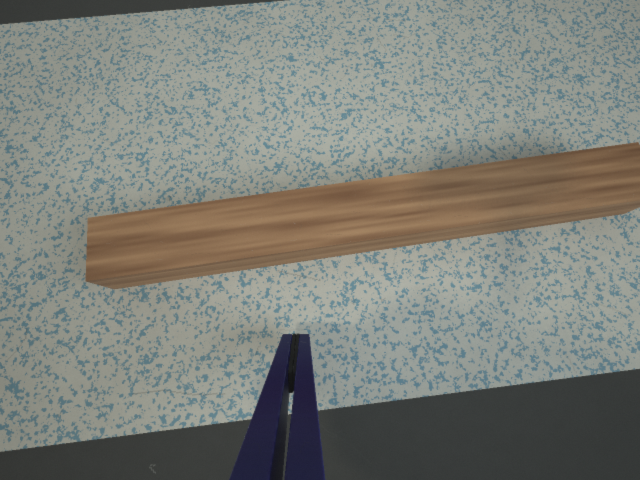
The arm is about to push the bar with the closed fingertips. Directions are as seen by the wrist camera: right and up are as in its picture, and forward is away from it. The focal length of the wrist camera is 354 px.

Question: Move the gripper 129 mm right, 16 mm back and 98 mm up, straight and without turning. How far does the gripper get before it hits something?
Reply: All the way

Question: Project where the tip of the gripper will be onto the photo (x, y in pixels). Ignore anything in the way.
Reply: [597, 122]

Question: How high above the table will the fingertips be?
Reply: 54 mm
